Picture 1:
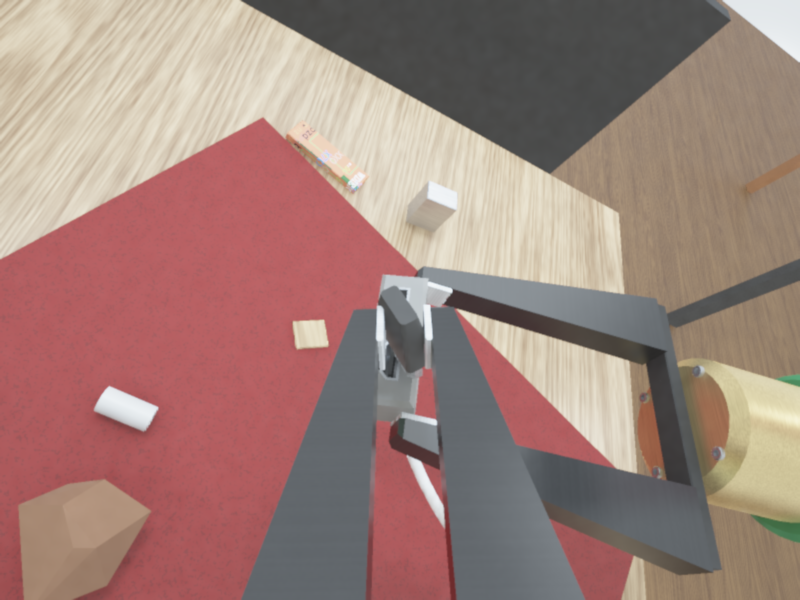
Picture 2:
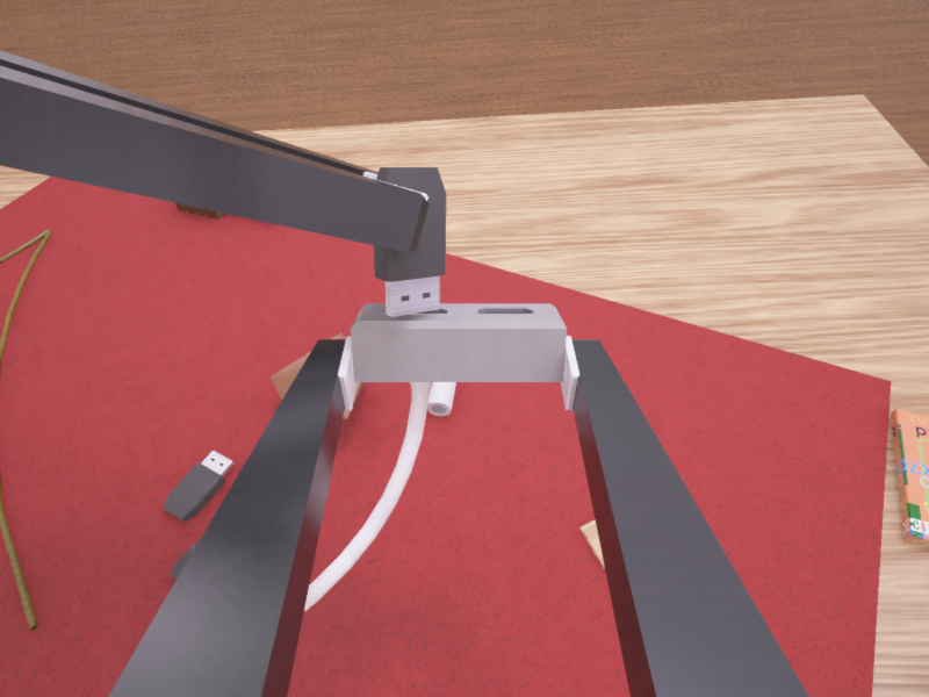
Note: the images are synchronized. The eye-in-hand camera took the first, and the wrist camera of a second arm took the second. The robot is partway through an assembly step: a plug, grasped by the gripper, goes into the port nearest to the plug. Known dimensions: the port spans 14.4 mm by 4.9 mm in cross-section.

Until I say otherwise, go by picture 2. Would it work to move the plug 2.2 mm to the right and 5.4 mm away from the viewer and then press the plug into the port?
Not yet. Tilt the plug's back end 3 deg toward the viewer, pivoting on its tip. Twist it 36 deg clockwise, as seen from its back end. Then make that move, and guide it straight in.
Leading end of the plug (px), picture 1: (406,362)
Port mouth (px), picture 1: (391,358)
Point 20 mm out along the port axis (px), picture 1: (388,328)
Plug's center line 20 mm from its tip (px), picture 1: (402,331)
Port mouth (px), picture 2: (419,311)
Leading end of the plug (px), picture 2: (411,311)
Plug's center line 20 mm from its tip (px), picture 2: (410,231)
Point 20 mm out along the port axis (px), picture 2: (418,234)
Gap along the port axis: 1.6 mm
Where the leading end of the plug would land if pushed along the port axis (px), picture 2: (411,317)
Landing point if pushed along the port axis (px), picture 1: (406,364)
